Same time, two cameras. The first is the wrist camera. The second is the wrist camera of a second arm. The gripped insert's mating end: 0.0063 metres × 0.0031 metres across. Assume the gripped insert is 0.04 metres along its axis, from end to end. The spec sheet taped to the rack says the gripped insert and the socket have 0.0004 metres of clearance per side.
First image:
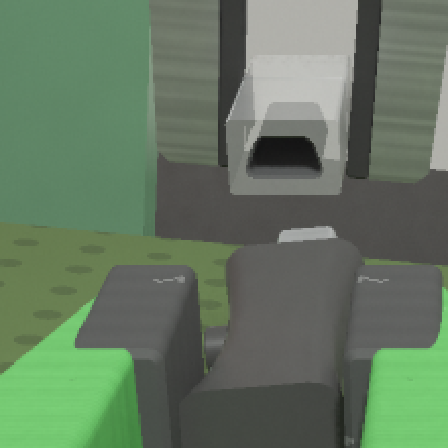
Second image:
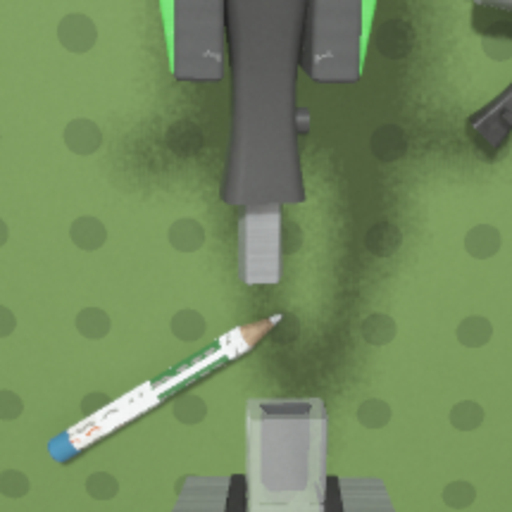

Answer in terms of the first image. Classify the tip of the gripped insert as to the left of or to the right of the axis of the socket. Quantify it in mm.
4.1 mm right
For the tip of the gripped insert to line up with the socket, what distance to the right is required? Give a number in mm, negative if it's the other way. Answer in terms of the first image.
-4.1
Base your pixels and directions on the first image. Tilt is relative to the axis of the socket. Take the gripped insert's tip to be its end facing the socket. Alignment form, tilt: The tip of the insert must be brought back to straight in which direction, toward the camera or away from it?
The tip must be brought back 3° toward the camera.
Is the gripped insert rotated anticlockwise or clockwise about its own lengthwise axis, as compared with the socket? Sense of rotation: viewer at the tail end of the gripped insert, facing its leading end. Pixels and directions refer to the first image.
anticlockwise
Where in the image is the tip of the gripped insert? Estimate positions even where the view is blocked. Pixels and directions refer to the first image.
(308, 243)
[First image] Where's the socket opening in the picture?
(283, 158)
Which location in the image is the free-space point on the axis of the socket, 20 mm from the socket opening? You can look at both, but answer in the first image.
(263, 234)
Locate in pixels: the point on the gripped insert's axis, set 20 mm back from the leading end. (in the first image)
(290, 332)
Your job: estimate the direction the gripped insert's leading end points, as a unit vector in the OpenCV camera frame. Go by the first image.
[-0.01, -0.42, 0.91]
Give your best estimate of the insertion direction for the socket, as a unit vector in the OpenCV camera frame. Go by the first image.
[0.00, -0.47, 0.88]
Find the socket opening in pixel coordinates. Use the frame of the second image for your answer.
(286, 408)
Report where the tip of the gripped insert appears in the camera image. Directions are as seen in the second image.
(261, 280)
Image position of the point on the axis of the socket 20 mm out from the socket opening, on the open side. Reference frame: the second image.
(289, 275)
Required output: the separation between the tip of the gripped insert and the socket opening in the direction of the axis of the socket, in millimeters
18.9
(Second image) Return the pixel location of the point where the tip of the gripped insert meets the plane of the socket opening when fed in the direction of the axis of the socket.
(259, 405)
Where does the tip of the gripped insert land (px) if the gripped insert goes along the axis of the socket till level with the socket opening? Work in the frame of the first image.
(323, 170)
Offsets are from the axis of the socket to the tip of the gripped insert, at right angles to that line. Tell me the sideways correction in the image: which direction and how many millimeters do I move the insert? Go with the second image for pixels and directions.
Right, 4.0 mm
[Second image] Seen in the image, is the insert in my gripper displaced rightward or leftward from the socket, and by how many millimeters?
Leftward, 4.0 mm
